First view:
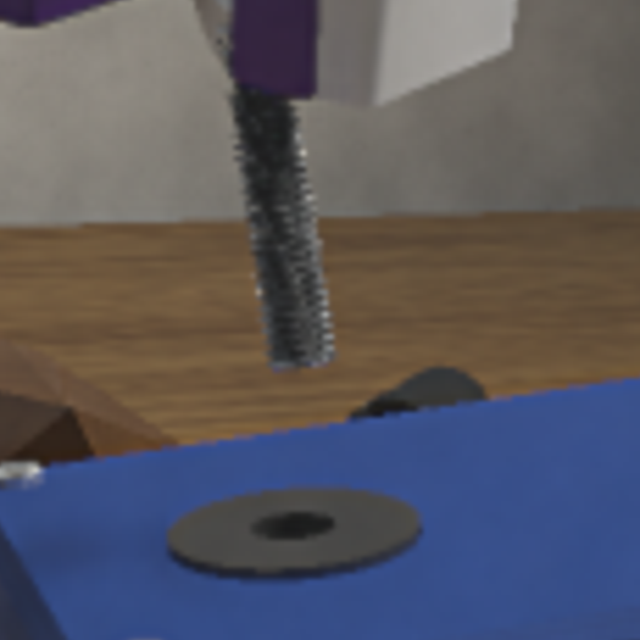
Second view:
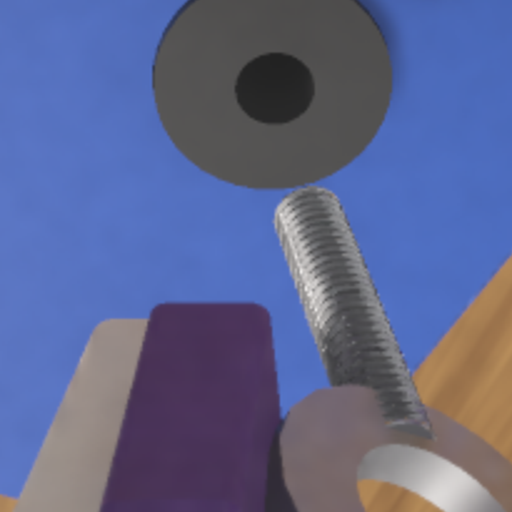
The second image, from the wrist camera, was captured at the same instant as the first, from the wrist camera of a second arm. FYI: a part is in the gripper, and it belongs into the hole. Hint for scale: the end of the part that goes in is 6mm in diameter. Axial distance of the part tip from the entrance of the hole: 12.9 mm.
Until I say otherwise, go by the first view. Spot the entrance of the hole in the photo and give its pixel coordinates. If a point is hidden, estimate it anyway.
(292, 526)

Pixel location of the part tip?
(302, 362)

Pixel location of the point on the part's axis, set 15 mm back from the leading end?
(275, 183)

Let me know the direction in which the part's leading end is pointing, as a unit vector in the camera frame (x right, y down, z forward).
[0.16, 0.97, 0.16]

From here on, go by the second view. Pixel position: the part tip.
(307, 213)

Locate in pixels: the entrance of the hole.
(275, 89)

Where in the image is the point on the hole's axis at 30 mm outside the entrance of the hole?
(321, 312)

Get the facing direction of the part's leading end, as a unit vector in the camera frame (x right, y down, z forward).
[-0.29, -0.73, 0.62]

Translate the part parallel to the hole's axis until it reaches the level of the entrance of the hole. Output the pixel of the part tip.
(289, 127)

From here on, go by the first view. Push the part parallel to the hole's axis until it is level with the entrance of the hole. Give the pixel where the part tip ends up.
(313, 510)

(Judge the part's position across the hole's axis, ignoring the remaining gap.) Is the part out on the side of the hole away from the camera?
Yes

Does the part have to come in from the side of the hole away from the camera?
Yes

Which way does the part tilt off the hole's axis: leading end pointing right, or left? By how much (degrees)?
4 degrees right

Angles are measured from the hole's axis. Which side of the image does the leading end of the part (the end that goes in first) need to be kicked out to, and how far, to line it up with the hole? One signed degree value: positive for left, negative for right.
4°

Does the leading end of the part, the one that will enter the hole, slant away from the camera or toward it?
toward

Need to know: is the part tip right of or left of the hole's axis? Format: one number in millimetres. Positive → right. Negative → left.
1.8

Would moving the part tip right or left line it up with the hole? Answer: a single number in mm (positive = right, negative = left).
-1.8

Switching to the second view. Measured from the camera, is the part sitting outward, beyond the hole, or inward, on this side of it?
Outward
